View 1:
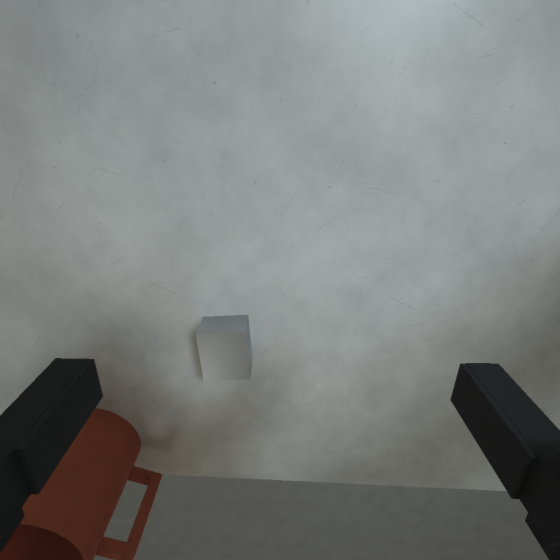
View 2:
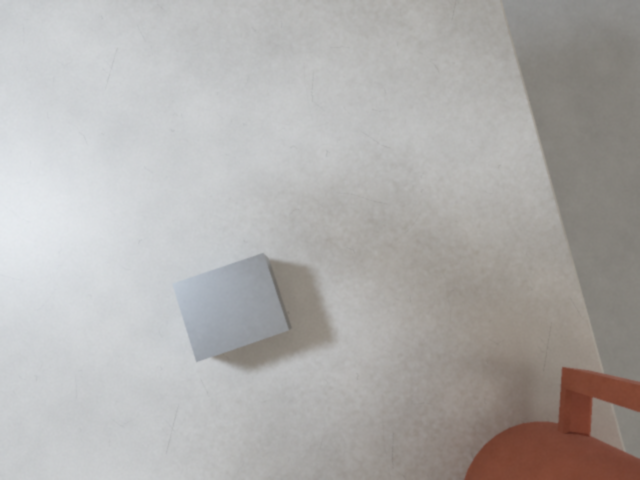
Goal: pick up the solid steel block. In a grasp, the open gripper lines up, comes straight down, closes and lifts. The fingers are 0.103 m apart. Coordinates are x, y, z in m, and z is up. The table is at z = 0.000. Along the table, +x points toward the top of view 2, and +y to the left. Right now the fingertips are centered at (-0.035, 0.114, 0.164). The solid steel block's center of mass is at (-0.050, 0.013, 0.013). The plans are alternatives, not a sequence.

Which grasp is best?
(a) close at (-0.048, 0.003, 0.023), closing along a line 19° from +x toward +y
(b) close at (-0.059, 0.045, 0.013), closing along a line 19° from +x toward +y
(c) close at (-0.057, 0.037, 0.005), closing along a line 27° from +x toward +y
(a)

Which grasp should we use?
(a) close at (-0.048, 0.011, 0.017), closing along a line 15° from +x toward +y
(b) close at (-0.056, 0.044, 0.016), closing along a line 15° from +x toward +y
(a)

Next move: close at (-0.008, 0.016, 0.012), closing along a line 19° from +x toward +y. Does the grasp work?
No
